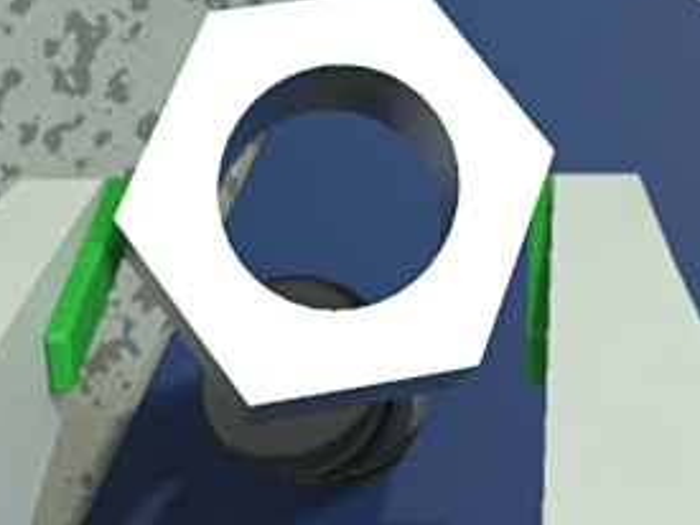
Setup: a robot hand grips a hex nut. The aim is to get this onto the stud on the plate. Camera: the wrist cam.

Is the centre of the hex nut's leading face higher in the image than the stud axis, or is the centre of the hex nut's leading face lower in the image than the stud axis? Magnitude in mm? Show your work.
Leading end at (328, 223), stud at (293, 375)
Gap along the axis ≈ 18.6 mm
Pushed straight on, it lands at (355, 252)
Its miss has a component of 122.8 px up in the image
Scale that way ≈ 13.05 px/mm
Offset = 122.8 / 13.05 = 9.4 mm
Answer: higher, 9.4 mm
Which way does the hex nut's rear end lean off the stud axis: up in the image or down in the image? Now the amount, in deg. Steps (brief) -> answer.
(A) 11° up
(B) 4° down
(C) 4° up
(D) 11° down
Leading end at (328, 223)
10 mm back along its center line: (336, 194)
If it were straight, that would be at (310, 204)
The difference has a component of 9.9 px up in the image
At about 15.01 px/mm, that's 9.9 / 15.01 = 0.7 mm
Its rear end leans asin(0.7 / 10) = 4° that way, so its leading end points down in the image
Answer: C
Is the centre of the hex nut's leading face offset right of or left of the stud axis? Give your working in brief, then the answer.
Leading end at (328, 223), stud at (293, 375)
Gap along the axis ≈ 18.6 mm
Pushed straight on, it lands at (355, 252)
Its miss has a component of 55.3 px right
Scale that way ≈ 12.28 px/mm
Offset = 55.3 / 12.28 = 4.5 mm
Answer: right
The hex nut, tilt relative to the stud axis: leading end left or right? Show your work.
Leading end at (328, 223)
10 mm back along its center line: (336, 194)
If it were straight, that would be at (310, 204)
The difference has a component of 25.0 px right
At about 14.45 px/mm, that's 25.0 / 14.45 = 1.7 mm
Its rear end leans asin(1.7 / 10) = 10° that way, so its leading end points left
Answer: left
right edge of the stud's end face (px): (383, 375)
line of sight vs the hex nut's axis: 11°
